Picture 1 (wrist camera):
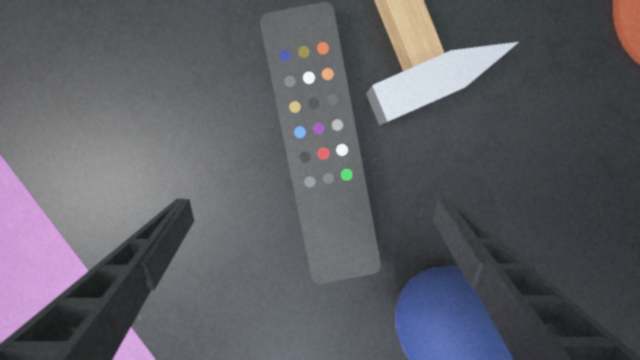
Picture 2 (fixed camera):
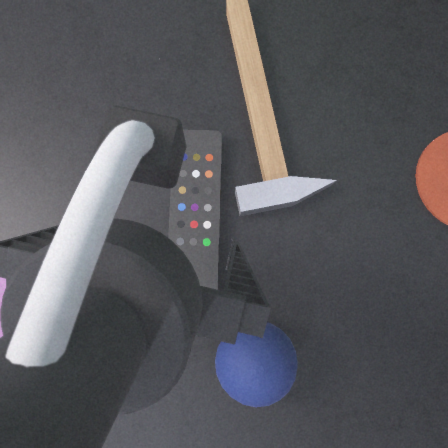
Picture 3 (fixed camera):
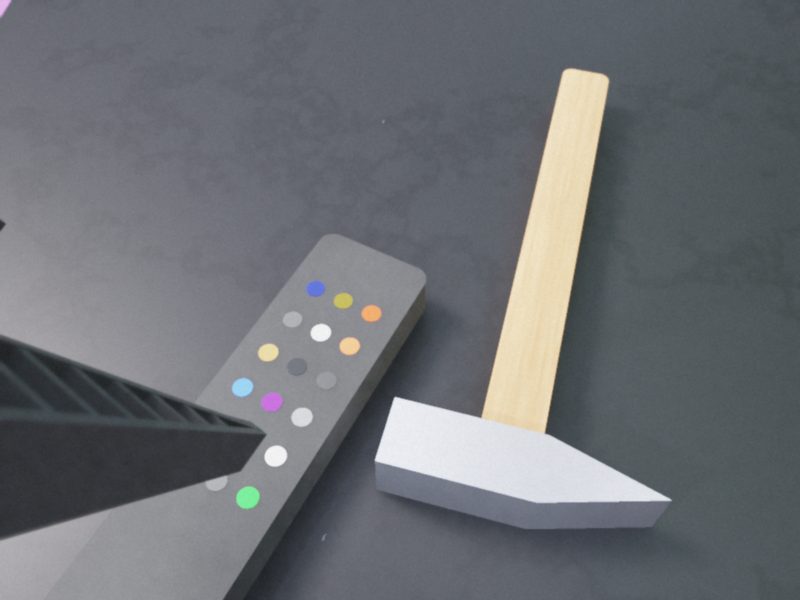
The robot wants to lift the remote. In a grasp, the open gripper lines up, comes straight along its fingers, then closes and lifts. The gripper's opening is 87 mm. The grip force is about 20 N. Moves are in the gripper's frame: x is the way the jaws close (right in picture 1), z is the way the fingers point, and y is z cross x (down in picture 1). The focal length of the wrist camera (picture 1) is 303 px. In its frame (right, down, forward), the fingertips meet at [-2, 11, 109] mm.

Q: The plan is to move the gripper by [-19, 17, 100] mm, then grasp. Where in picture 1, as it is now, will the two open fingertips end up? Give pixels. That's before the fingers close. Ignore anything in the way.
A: [221, 145] and [351, 146]

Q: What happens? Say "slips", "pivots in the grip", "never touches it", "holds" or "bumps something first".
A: bumps something first
